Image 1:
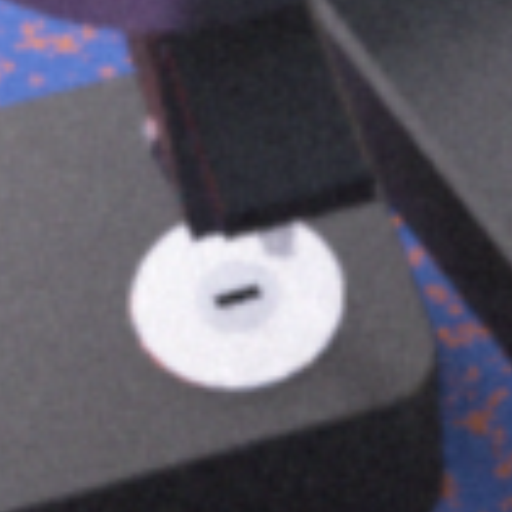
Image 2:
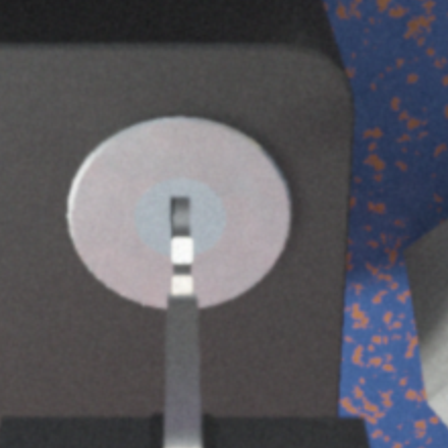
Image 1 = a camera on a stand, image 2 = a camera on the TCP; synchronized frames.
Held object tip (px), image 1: [289, 252]
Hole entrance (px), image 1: [238, 296]
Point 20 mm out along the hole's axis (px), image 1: [224, 219]
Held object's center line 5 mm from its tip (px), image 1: [281, 235]
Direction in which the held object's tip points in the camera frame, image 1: [0.14, 0.45, 0.88]
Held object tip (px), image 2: [181, 202]
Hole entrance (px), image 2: [180, 218]
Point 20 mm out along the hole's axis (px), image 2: [179, 328]
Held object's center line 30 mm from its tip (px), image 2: [182, 435]
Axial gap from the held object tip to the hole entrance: 8.0 mm
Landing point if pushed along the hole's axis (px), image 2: [182, 165]
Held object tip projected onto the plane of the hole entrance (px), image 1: [293, 282]
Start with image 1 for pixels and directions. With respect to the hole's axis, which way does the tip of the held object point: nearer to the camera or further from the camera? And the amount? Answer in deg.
Further, 1 deg
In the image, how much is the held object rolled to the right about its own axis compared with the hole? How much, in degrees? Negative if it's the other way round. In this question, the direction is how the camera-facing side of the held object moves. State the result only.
0
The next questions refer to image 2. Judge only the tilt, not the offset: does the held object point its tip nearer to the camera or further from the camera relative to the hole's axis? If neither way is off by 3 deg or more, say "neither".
Nearer
